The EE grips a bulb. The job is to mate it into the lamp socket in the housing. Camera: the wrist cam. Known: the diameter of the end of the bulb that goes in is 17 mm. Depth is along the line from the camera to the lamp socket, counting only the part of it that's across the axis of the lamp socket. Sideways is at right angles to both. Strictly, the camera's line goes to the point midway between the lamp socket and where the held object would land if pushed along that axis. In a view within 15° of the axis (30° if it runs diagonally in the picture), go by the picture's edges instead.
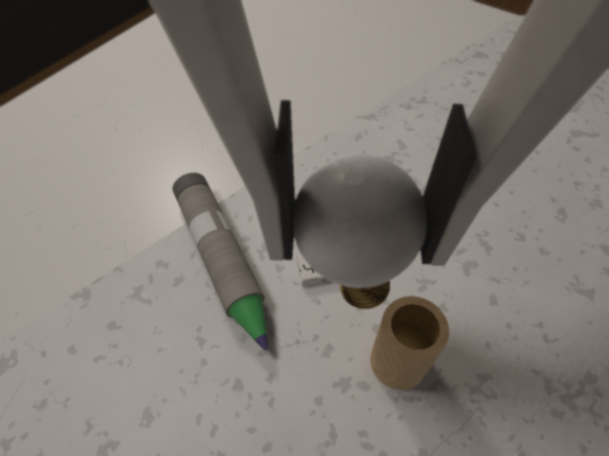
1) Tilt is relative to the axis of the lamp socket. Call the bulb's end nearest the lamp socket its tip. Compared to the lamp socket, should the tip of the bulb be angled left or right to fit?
Left.
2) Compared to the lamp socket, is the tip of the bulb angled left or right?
Right.
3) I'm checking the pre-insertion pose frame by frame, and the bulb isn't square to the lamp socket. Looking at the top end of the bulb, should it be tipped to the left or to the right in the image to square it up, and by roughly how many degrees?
To the right, about 8°
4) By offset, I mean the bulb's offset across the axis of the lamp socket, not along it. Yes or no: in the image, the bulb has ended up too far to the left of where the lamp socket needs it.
Yes
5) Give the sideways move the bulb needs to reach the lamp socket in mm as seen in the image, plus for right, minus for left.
+20 mm
